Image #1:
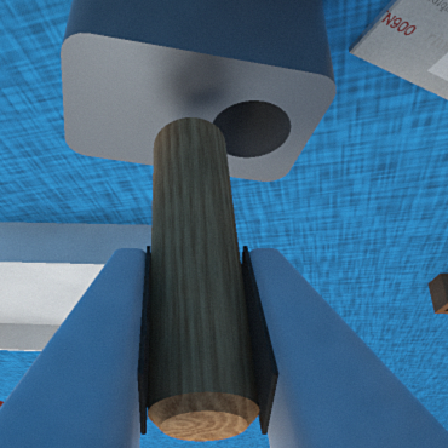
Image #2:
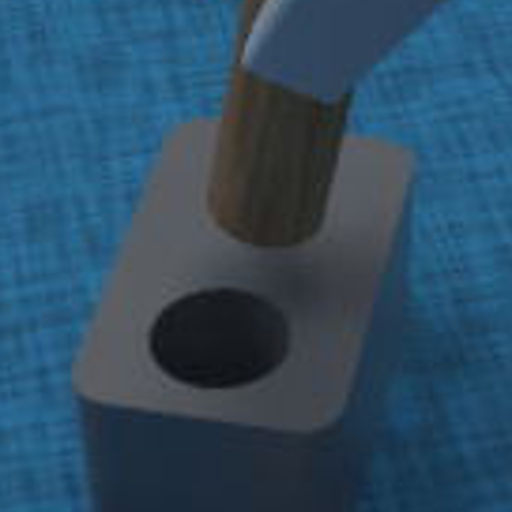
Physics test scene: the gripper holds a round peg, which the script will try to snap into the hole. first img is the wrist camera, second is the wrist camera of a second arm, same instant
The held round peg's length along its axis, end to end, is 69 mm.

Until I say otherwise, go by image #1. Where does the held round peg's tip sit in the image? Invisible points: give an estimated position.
[189, 143]
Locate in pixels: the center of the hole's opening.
[250, 131]
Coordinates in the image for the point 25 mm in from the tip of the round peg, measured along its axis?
[193, 218]
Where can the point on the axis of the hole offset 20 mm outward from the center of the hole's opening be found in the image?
[252, 193]
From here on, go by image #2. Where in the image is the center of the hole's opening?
[220, 337]
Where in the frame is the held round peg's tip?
[263, 214]
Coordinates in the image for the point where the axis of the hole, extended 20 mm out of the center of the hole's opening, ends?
[213, 236]
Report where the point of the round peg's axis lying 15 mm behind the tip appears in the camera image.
[279, 142]
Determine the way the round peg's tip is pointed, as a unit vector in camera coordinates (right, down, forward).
[-0.16, 0.63, 0.76]
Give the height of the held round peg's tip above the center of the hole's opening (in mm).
10 mm
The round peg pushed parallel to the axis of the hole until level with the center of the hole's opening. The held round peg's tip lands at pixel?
[265, 264]
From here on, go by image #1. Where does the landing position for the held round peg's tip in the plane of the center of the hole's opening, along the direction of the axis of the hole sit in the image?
[190, 113]
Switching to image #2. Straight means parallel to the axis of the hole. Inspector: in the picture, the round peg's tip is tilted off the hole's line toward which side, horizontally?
Left
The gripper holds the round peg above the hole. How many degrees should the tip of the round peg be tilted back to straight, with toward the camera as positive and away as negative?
+4°
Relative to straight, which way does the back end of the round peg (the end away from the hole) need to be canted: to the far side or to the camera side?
Far side
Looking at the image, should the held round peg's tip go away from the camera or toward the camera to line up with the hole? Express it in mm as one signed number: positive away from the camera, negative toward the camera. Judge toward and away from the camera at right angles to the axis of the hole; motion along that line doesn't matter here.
-15
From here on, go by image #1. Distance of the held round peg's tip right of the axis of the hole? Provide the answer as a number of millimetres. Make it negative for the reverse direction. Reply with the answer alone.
-15
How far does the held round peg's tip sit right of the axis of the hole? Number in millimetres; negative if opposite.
-15
